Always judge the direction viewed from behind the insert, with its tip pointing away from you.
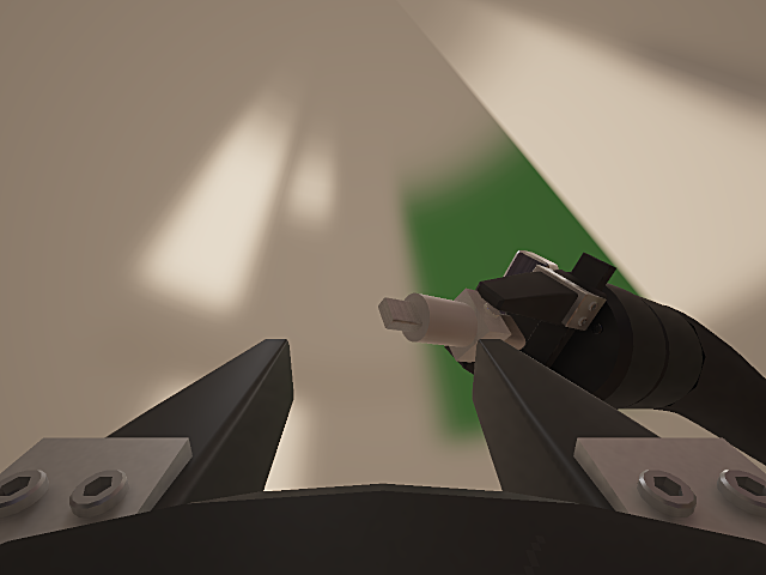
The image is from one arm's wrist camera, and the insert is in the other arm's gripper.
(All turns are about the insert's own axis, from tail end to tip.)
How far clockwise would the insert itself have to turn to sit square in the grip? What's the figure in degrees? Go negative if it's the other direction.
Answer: +19
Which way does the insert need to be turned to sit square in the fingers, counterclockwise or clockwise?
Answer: clockwise
